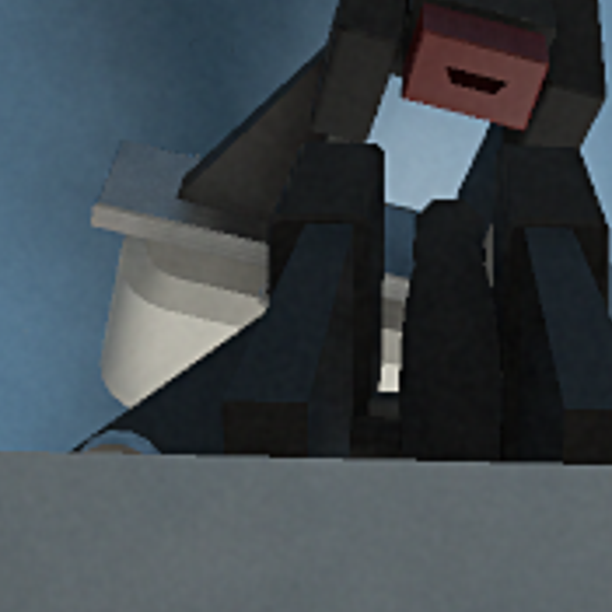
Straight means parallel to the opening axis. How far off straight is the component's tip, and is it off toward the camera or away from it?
3.7°, toward the camera
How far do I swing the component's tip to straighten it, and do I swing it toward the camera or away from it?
3.7°, away from the camera
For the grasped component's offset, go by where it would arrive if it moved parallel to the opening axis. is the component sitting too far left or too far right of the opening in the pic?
too far left
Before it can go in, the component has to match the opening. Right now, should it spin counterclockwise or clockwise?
clockwise
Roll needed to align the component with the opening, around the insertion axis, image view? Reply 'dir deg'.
cw 15.8
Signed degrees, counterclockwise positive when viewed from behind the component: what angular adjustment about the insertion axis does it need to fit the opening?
-15.8
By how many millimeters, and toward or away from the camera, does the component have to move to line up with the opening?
2.6 mm toward the camera.
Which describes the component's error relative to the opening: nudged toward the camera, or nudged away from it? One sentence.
It's nudged away from the camera.
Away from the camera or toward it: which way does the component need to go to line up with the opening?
toward
